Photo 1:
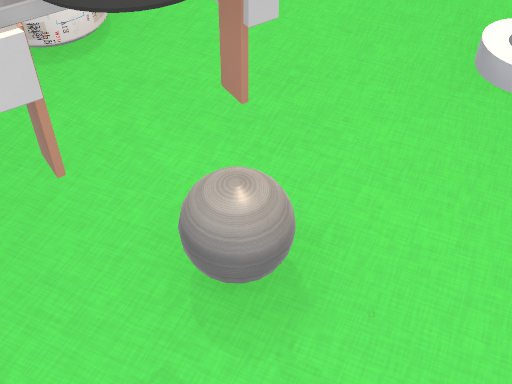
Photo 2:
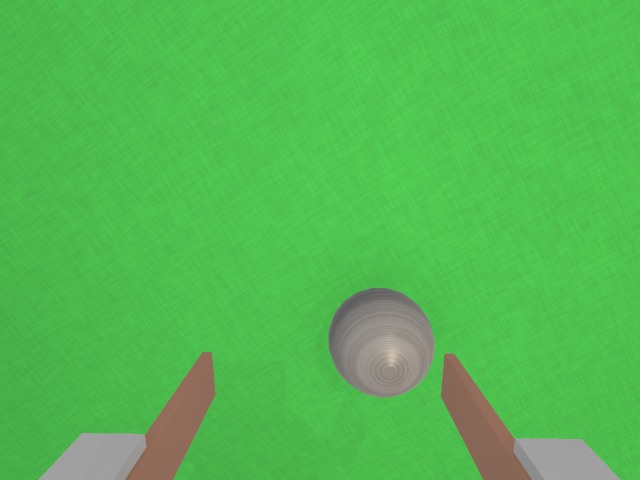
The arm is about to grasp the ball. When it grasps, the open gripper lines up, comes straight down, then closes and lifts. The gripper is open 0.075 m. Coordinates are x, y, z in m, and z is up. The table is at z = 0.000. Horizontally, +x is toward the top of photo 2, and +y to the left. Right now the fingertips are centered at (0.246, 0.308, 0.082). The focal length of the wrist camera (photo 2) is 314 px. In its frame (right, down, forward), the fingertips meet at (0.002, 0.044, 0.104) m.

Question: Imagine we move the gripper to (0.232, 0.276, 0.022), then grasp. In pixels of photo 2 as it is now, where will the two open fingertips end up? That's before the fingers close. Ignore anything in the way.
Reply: (317, 327) and (461, 328)

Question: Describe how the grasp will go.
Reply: It's held firmly, and lifts cleanly.

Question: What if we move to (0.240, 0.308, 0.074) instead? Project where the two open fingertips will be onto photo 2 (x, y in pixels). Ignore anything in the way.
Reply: (223, 373) and (432, 374)

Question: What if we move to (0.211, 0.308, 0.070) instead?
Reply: (231, 432) and (423, 435)
